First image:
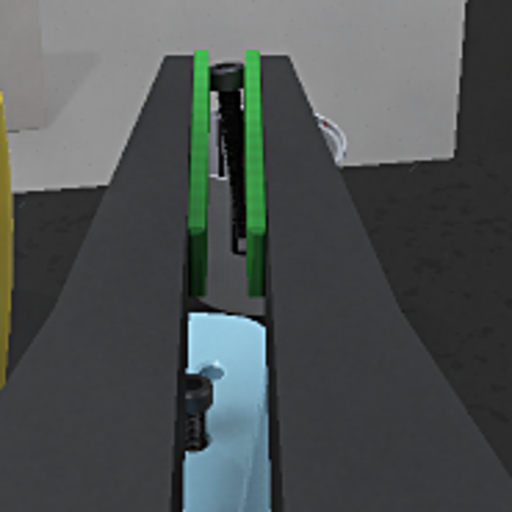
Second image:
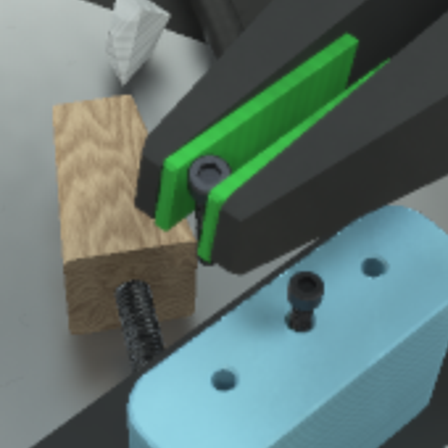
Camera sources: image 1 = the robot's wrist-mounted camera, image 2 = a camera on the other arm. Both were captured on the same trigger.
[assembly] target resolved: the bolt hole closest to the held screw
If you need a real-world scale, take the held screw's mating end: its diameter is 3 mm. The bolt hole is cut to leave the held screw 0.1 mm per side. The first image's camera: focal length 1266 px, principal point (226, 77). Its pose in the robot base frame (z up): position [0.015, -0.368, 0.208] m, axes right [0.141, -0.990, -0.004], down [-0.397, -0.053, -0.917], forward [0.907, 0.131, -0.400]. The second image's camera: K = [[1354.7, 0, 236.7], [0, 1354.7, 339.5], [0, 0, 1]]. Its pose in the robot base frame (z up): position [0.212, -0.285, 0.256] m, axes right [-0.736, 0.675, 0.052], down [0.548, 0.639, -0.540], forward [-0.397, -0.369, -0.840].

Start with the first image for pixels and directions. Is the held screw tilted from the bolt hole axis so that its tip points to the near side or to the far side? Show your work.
If it were straight, the held screw would be seen about 59° from end-on
It's seen about 71° from end-on
Its tail end leans 71 - 59 = 12° to the far side, so its tip points to the near side
=> near side

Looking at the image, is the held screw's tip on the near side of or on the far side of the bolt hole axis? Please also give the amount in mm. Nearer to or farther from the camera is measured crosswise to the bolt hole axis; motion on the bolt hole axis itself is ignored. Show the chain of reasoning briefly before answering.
The first image: tip at (248, 235), bolt hole at (211, 370)
The second image: tip at (208, 255), bolt hole at (223, 378)
Let g be the gap along the axis, d the offset away from the first image's camera, and s the offset to the right in the first image
s ≈ 4.7 mm
In the first image it looks 15.8 mm out along the axis: 0.8 g + 0.6 d - 0.01 s = 15.8
In the second image it looks 14.1 mm out along the axis: 0.52 g - 0.7 d + 0.5 s = 14.1
Solving: g = 20.8 mm, d = -1.3 mm
=> 1.3 mm to the near side

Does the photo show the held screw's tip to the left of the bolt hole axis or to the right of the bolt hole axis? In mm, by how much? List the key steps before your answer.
Tip at (248, 235), bolt hole at (211, 370)
Gap along the axis ≈ 20.8 mm
Pushed straight in, it lands at (247, 377)
Its miss has a component of 36.3 px right
Scale that way ≈ 7.8 px/mm
Offset = 36.3 / 7.8 = 4.7 mm
=> 4.7 mm right

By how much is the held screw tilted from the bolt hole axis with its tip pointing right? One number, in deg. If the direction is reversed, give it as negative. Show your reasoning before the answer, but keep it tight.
Tip at (248, 235)
20 mm back along its center line: (226, 75)
If it were straight, that would be at (248, 85)
The difference has a component of 21.7 px left
At about 8.6 px/mm, that's 21.7 / 8.6 = 2.5 mm
Its tail end leans asin(2.5 / 20) = 7° that way, so its tip points right
=> 7
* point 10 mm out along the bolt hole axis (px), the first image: (210, 305)
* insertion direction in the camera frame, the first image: [0.00, 0.92, 0.40]
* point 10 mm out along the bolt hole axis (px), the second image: (227, 335)
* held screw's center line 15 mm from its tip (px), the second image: (209, 200)
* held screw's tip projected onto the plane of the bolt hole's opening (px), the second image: (203, 351)

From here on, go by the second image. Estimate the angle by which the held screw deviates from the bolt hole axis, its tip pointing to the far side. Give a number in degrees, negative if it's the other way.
13

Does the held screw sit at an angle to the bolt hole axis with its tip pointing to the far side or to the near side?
far side
